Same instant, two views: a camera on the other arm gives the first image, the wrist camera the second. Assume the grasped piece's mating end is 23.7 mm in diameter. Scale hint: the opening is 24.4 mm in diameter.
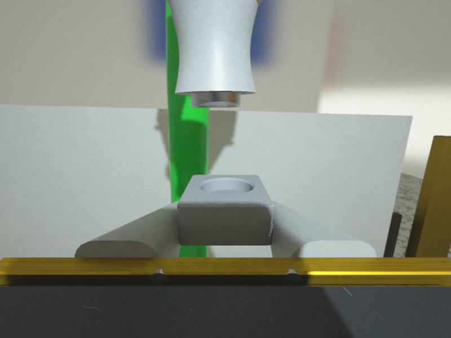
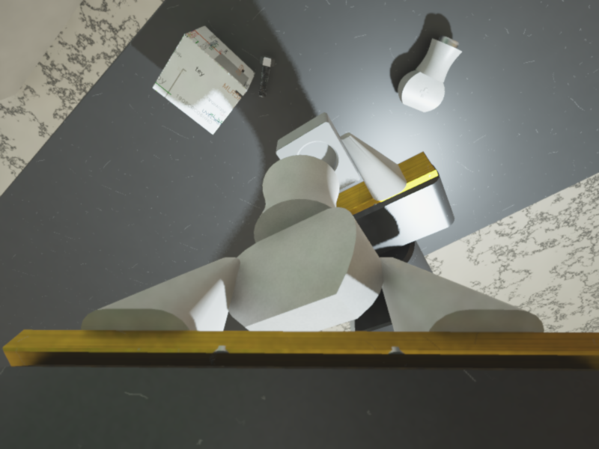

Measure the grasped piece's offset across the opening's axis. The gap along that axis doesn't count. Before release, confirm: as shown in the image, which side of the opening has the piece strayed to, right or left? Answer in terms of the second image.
Left
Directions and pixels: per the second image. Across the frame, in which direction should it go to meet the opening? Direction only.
right
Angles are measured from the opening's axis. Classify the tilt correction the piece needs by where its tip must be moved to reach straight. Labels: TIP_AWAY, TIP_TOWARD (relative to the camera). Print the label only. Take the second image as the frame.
TIP_AWAY
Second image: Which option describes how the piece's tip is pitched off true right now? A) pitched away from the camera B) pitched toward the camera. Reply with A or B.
B
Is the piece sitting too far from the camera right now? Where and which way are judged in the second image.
No
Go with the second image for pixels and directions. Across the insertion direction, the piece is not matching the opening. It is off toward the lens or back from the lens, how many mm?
Toward the lens, 6.3 mm.
